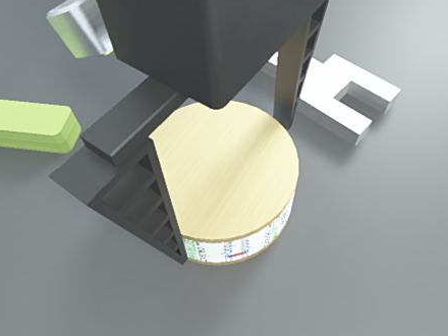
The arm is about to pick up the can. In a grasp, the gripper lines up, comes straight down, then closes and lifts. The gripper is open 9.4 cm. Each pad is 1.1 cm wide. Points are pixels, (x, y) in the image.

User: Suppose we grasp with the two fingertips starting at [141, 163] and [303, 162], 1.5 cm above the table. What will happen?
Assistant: It's held firmly, and lifts cleanly.
